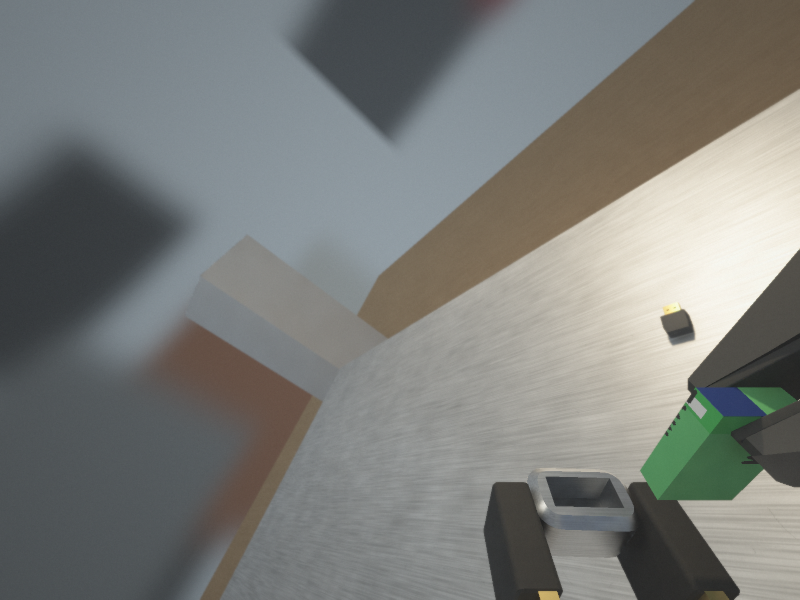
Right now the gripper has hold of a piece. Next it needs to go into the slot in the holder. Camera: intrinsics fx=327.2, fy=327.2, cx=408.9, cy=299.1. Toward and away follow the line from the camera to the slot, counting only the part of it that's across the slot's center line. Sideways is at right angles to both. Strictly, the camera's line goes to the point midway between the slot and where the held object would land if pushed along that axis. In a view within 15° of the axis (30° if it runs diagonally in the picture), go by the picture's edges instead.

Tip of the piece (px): (683, 485)
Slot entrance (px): (583, 491)
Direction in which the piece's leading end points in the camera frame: [0.00, 0.84, 0.54]
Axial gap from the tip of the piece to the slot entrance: 12 mm
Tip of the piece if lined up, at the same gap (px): (596, 464)
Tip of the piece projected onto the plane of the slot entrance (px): (663, 512)
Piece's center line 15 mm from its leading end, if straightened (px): (716, 442)
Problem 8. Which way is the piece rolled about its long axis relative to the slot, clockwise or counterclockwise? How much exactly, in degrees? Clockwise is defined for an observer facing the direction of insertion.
1° counterclockwise
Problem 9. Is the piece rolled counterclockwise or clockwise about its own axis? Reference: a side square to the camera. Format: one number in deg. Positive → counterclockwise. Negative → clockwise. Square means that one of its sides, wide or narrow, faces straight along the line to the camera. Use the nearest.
-33
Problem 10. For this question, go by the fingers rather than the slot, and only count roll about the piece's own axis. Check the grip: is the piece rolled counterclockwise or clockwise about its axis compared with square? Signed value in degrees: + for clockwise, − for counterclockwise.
0
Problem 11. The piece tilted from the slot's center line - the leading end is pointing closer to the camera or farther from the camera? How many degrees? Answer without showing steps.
1° farther
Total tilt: 1°
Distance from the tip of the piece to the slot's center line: 18 mm
